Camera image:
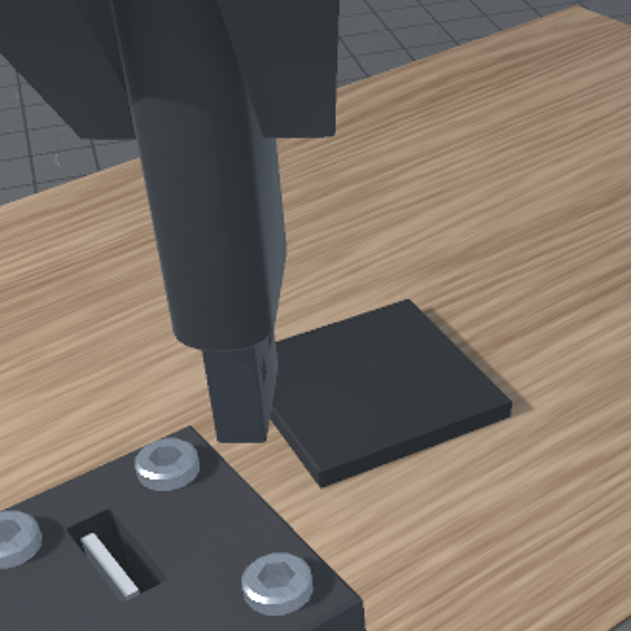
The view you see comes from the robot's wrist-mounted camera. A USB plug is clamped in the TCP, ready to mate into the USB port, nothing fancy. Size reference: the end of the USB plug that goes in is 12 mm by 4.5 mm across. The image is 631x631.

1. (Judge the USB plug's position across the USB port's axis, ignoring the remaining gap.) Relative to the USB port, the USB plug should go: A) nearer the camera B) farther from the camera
A
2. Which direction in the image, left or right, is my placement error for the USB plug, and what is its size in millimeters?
Right, 15.2 mm
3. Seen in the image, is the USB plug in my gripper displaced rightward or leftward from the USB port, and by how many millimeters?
Rightward, 15.2 mm
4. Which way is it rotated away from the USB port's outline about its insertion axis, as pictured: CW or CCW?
CW
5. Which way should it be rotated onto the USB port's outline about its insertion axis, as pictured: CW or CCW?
CCW
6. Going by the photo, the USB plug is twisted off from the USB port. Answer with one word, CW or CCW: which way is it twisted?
CW
